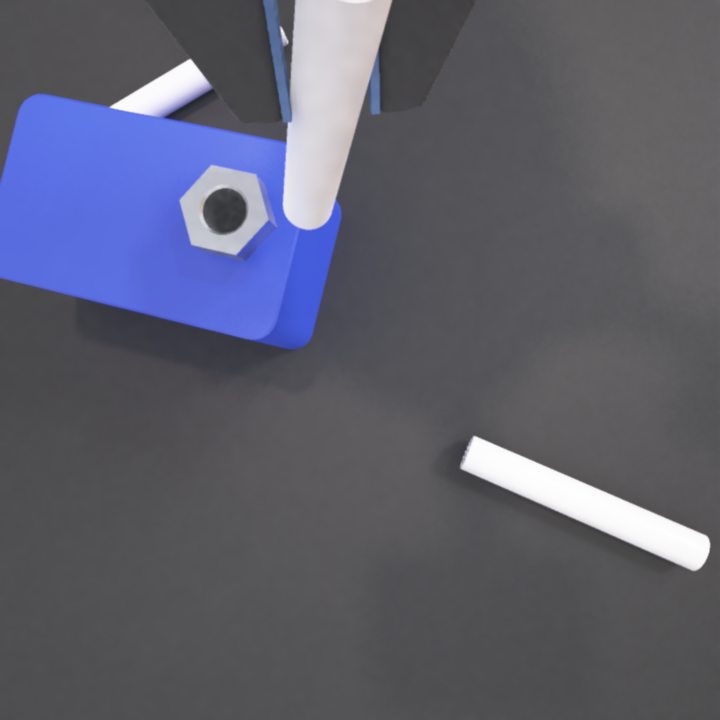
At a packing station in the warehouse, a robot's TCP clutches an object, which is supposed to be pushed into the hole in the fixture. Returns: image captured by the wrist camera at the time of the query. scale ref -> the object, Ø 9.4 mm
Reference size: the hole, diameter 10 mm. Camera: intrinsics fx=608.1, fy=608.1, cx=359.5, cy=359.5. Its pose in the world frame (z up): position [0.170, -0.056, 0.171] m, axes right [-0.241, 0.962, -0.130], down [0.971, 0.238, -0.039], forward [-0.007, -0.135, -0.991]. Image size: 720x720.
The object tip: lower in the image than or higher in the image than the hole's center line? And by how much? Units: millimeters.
3.6 mm lower

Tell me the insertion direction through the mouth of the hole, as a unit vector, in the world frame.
[0.00, 0.00, -1.00]

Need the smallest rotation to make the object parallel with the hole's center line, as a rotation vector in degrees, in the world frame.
[14, 8, 0]

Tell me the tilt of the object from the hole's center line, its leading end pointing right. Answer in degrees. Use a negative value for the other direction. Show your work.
Leading end at (307, 205)
50 mm back along its center line: (335, 42)
If it were straight, that would be at (210, 74)
The difference has a component of 120.1 px right
At about 8.79 px/mm, that's 120.1 / 8.79 = 13.7 mm
Its back end leans asin(13.7 / 50) = 16° that way, so its leading end points left
So: -16

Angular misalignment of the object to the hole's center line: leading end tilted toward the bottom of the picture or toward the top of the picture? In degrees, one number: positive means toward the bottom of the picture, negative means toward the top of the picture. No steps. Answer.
4

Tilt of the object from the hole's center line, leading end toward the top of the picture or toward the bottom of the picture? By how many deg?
4° down

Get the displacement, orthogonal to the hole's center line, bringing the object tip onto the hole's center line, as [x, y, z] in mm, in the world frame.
[1.7, -21.7, 0.0]

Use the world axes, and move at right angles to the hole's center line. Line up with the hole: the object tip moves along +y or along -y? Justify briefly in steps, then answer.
Move right ≈ -21.4 mm, along [-0.24, 0.97, 0.00]
Move toward the bottom of the picture ≈ -3.6 mm, along [0.97, 0.24, 0.00]
y: -21.4 × 0.97 + -3.6 × 0.24 = -21.6 mm
So: -y

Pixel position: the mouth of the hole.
(223, 209)

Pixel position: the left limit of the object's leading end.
(283, 204)

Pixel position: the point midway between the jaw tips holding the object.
(330, 108)

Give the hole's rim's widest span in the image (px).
46

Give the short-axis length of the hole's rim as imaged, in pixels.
43

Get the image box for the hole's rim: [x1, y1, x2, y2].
[201, 187, 245, 232]

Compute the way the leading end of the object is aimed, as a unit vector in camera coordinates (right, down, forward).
[-0.15, 0.11, 0.98]

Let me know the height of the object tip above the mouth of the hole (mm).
12.5

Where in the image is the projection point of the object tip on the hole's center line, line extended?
(201, 191)

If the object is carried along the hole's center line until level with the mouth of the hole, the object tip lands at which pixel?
(320, 222)
